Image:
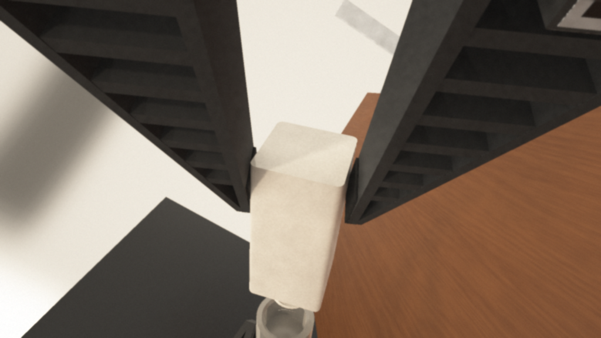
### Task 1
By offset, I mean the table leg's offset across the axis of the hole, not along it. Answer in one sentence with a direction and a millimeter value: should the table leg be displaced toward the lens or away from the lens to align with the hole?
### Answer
It should be displaced 5 mm toward the lens.
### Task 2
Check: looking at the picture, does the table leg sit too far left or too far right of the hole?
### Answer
Too far right
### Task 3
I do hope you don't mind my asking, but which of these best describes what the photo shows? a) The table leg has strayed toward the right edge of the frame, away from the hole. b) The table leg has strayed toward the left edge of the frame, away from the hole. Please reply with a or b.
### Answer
a
